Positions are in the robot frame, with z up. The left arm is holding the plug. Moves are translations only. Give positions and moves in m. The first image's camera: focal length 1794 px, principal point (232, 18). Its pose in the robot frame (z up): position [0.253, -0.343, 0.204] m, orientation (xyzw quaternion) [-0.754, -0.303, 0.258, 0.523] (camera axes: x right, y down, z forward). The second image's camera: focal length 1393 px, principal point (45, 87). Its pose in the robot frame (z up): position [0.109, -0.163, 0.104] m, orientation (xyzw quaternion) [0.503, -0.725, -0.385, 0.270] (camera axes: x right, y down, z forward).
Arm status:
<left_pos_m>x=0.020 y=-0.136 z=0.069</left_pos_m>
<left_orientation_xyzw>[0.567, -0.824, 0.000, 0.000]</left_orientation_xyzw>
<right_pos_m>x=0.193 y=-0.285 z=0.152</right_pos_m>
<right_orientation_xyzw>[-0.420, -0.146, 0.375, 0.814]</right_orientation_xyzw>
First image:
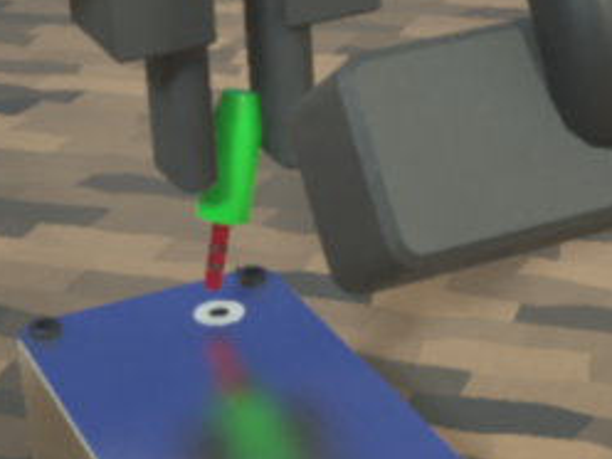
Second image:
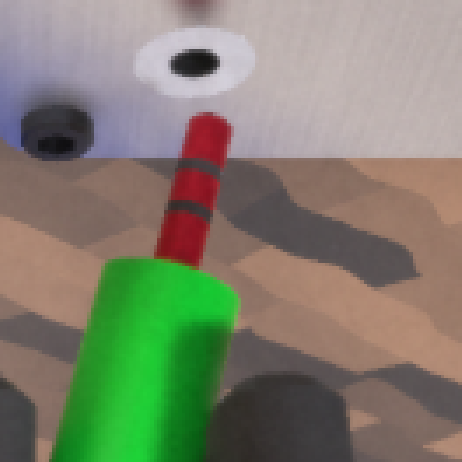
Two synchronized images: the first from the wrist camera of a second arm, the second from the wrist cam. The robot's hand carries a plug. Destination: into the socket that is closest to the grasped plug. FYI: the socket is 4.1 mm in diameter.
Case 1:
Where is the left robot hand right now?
x=0.020 y=-0.136 z=0.069
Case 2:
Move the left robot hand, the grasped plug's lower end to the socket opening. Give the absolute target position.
x=0.020 y=-0.135 z=0.064
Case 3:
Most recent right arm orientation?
[-0.420, -0.146, 0.375, 0.814]
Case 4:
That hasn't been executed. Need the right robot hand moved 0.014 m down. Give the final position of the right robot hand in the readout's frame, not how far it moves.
x=0.193 y=-0.285 z=0.138
